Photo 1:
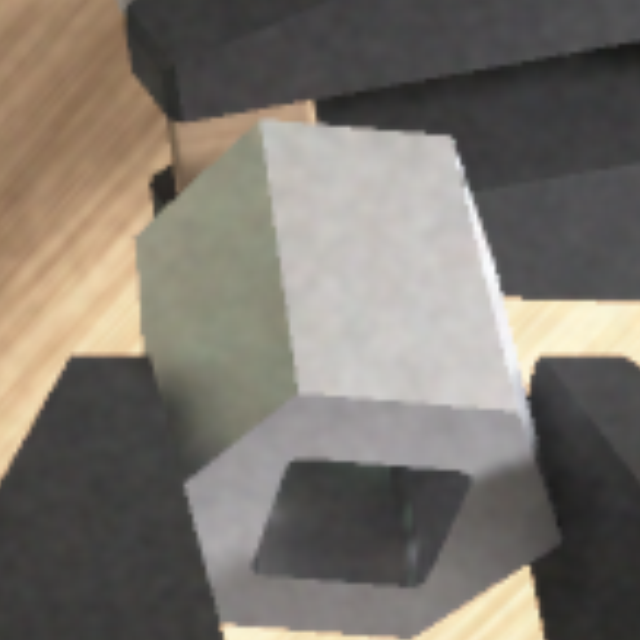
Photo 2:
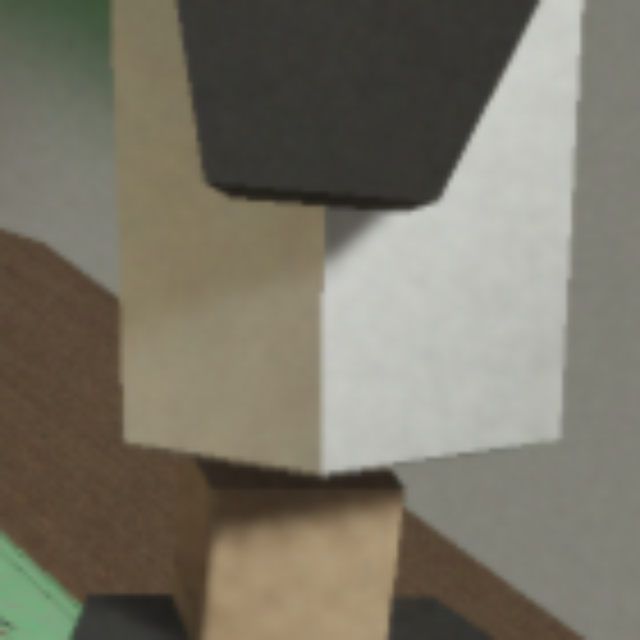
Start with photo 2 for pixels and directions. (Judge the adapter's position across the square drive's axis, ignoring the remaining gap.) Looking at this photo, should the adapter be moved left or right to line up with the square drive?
It should be moved left.
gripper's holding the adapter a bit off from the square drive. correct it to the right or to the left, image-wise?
to the left
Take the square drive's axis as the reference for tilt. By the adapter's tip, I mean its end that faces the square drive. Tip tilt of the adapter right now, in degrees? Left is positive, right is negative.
-5°
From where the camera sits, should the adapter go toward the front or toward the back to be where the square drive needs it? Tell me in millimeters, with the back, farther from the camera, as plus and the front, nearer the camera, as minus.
+3 mm
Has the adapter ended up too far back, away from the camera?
No
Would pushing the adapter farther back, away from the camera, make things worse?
No
